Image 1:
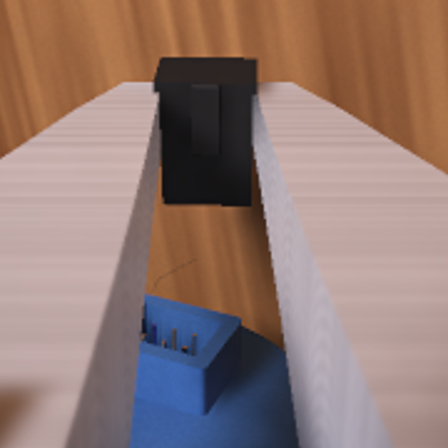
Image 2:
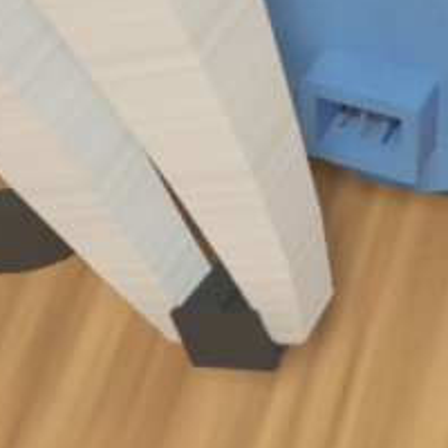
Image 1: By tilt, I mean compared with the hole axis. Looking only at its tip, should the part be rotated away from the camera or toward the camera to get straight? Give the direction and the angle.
Toward the camera, 7°

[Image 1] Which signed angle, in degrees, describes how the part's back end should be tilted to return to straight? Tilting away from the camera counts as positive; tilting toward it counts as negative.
+7°

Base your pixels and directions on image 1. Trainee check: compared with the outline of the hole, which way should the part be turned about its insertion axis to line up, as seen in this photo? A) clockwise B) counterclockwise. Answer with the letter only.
A

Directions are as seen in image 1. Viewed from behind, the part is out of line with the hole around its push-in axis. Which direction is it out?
Counterclockwise

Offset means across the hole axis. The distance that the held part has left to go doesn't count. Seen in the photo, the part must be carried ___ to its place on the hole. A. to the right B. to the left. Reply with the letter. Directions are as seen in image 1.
B

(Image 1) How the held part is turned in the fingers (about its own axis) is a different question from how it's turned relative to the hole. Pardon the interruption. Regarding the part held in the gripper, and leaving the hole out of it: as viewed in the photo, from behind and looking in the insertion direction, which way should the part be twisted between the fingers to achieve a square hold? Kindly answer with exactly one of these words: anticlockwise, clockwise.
anticlockwise

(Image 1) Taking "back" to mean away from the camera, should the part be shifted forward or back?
forward
